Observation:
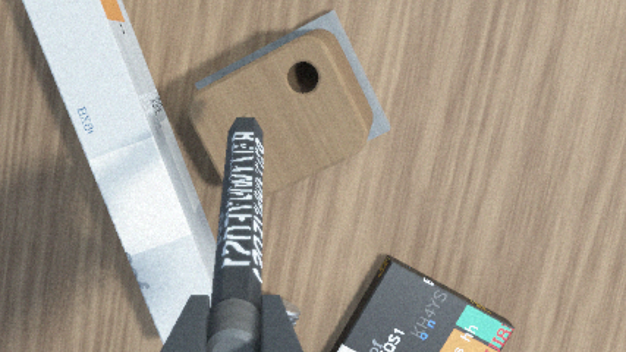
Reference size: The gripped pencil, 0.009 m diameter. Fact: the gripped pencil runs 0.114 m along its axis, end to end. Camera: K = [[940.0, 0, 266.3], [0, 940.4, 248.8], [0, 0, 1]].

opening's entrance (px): (302, 77)
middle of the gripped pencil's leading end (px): (246, 114)
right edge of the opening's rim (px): (318, 78)
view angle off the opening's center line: 9°
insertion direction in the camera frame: [0.15, -0.28, 0.95]
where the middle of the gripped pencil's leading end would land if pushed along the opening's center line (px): (267, 96)
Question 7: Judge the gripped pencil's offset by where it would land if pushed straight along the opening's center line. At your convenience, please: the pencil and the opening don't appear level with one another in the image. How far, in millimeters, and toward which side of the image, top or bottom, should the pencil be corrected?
Toward the top, 5.8 mm
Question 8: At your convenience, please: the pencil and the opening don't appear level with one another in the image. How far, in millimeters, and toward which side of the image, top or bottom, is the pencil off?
Toward the bottom, 5.8 mm
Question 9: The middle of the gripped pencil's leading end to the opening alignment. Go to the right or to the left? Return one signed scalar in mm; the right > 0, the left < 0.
10.6
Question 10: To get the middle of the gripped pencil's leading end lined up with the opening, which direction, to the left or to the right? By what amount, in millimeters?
right, 10.6 mm
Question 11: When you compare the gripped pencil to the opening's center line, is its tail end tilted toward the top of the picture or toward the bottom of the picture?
down
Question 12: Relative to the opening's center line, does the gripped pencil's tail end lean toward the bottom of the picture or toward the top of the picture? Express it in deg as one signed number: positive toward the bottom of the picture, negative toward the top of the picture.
11
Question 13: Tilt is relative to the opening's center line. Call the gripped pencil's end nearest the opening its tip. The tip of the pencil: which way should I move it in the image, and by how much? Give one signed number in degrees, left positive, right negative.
-9°
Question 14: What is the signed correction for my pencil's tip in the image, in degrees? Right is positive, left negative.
9°
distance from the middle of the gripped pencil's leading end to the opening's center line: 12.0 mm
